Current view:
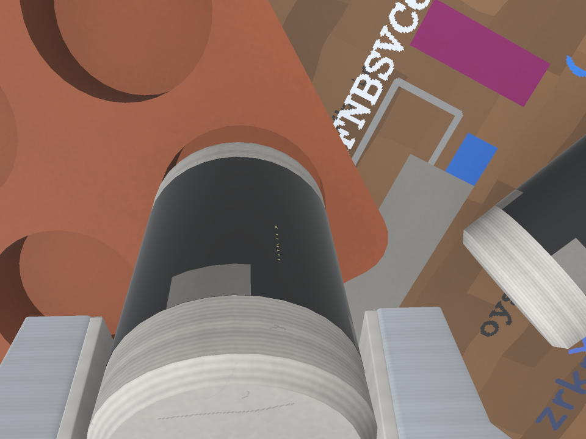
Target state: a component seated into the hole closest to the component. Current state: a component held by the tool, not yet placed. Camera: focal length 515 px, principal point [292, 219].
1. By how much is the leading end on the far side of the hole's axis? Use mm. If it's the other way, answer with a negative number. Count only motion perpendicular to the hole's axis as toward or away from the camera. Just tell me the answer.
-0.5
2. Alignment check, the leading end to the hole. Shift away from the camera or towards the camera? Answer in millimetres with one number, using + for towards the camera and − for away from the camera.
-0.5
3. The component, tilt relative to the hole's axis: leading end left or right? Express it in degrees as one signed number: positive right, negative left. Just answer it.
-6
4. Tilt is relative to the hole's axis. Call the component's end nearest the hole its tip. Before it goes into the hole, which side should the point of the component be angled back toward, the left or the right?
It should be angled back toward the right.
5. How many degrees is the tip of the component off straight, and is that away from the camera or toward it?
13°, toward the camera
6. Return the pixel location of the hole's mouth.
[242, 209]
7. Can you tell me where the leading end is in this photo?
[240, 214]
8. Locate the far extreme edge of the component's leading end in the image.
[227, 270]
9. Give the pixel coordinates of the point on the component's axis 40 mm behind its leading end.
[237, 385]
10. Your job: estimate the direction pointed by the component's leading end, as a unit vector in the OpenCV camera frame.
[-0.07, -0.55, 0.83]
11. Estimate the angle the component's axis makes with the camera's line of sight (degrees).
33°
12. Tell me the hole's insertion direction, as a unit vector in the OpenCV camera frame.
[-0.03, -0.32, 0.95]
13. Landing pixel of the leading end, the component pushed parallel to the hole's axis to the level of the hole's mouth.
[242, 206]
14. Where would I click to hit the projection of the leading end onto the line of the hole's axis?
[241, 217]
